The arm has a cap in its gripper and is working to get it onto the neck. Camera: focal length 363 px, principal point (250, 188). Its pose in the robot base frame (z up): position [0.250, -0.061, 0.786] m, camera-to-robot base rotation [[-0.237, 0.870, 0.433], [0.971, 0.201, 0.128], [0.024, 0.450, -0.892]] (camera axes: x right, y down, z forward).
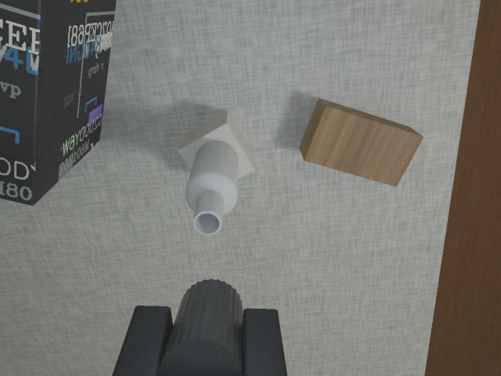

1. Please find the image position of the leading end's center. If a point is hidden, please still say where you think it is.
(211, 307)

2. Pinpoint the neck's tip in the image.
(207, 223)

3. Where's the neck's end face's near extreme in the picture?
(208, 211)

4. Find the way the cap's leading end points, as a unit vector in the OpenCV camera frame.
[-0.02, -0.19, 0.98]

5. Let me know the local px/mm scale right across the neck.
2.4

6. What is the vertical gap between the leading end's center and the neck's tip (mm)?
50.5

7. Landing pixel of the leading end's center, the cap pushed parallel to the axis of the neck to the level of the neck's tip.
(220, 218)

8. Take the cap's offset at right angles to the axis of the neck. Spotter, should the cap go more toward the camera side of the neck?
No

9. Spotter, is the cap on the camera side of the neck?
Yes

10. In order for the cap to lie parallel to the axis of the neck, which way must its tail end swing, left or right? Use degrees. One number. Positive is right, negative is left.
+3

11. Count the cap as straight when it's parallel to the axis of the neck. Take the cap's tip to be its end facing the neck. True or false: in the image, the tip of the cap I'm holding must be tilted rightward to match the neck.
False

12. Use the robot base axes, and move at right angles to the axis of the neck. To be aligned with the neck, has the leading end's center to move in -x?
no

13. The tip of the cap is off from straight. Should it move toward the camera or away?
toward

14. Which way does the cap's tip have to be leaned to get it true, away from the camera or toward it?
Toward

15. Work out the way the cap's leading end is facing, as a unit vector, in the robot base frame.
[0.27, 0.07, -0.96]
